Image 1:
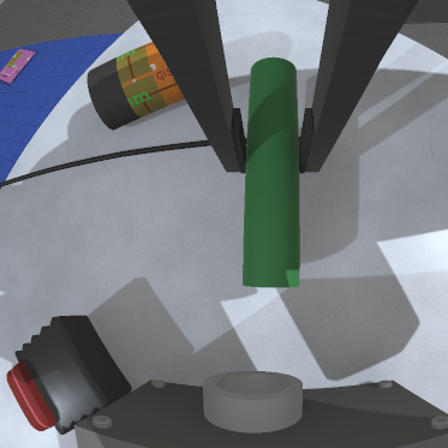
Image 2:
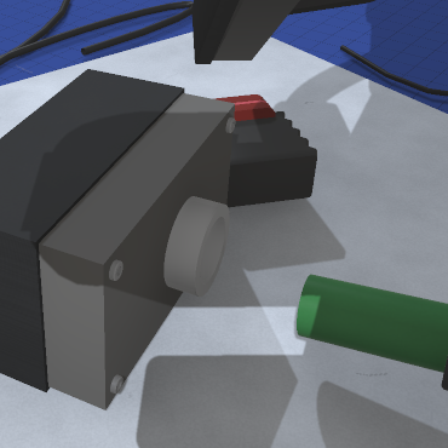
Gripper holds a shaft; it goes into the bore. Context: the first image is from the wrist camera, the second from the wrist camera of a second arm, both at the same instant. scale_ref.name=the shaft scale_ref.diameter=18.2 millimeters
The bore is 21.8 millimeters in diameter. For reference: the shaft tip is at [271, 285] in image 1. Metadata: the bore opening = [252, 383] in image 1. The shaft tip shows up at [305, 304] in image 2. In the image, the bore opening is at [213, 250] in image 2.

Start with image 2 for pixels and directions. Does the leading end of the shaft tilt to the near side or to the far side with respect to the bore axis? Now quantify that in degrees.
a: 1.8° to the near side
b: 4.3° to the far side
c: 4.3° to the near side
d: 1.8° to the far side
b
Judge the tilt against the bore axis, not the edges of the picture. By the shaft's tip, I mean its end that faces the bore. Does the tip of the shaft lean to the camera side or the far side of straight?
It leans to the far side, by 4.3°.
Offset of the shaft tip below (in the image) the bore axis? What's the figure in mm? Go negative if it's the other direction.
8
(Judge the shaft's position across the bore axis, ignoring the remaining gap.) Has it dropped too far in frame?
Yes
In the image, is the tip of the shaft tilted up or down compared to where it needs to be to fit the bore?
down
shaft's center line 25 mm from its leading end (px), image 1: [272, 208]
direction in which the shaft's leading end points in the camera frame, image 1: [-0.01, 0.98, -0.20]
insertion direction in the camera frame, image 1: [0.00, 0.95, -0.30]
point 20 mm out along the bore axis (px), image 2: [276, 269]
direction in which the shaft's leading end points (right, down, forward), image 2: [-0.85, -0.14, 0.51]
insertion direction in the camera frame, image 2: [-0.86, -0.23, 0.45]
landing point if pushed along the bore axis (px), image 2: [205, 273]
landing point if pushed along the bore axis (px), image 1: [271, 378]
